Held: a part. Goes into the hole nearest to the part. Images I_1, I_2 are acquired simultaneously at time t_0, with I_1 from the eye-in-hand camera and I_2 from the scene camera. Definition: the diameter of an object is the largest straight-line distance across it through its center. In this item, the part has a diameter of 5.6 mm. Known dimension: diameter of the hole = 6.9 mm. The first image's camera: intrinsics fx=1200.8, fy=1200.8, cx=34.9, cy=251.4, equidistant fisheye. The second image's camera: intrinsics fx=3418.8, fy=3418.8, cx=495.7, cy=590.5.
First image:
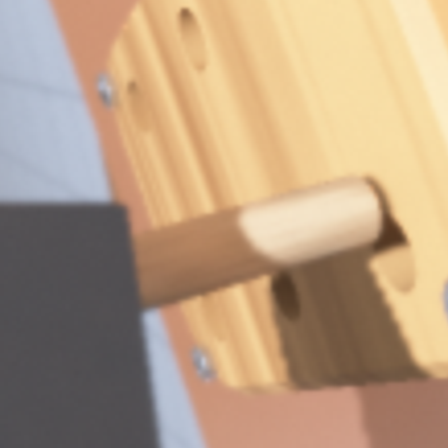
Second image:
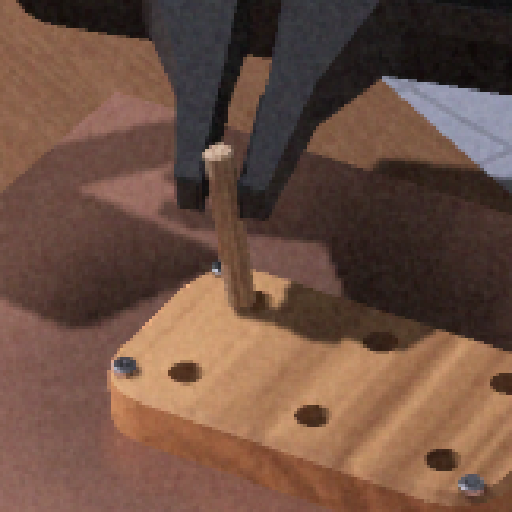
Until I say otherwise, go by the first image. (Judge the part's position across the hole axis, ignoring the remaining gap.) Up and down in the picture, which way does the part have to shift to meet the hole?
Down
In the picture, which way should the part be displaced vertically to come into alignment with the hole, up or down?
Down
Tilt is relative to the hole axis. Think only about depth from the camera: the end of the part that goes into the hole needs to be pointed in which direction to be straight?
Toward the camera
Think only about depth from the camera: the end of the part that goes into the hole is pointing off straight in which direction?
Away from the camera
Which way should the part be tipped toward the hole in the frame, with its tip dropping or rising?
rising
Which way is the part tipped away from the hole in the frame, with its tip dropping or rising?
dropping
